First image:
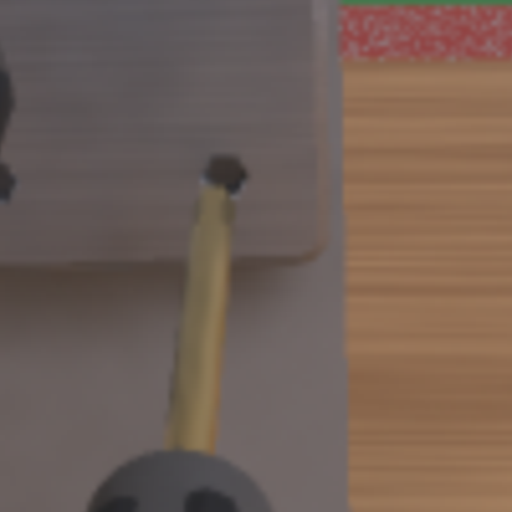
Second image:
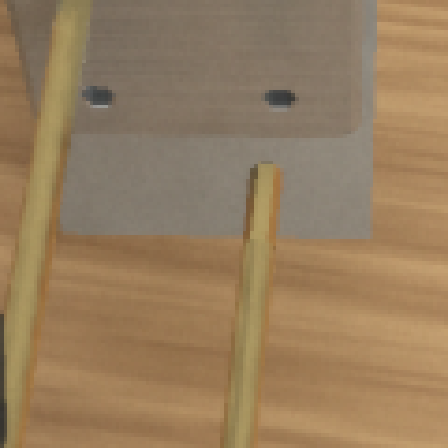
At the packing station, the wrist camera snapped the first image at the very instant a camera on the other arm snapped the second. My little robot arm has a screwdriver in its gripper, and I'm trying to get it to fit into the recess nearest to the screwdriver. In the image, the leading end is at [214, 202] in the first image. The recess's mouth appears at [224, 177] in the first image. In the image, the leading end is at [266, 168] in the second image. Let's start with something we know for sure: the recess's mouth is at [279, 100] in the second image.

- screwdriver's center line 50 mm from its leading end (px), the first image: [192, 421]
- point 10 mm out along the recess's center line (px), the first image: [226, 200]
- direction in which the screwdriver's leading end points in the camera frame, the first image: [0.07, -0.35, 0.94]
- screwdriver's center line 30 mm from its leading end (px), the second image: [241, 419]
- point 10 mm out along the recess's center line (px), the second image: [275, 169]
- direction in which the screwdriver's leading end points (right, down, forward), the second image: [0.07, -0.80, 0.60]
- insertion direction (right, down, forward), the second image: [0.02, -0.73, 0.68]
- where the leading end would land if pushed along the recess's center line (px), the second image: [270, 101]
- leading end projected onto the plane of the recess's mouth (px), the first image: [213, 179]
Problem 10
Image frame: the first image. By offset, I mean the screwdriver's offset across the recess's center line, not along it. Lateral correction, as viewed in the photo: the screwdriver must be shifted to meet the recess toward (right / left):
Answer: Right
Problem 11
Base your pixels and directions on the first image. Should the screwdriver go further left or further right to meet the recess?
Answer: right
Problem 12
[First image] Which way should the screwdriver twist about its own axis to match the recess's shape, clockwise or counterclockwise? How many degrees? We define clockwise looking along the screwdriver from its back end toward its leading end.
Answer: Hard to tell from this view: somewhere between 16° clockwise and 15° counterclockwise. A closer look or another angle would help.
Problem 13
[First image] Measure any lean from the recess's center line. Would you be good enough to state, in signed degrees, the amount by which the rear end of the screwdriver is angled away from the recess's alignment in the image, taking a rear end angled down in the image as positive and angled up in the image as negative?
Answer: +6°
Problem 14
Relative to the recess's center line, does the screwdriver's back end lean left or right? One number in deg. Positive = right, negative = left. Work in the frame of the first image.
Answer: -2
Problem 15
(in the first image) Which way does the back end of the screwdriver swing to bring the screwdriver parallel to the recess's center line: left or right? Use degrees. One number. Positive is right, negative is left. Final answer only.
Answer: 2
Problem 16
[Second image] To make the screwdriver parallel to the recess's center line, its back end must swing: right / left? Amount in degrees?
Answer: right, 2°
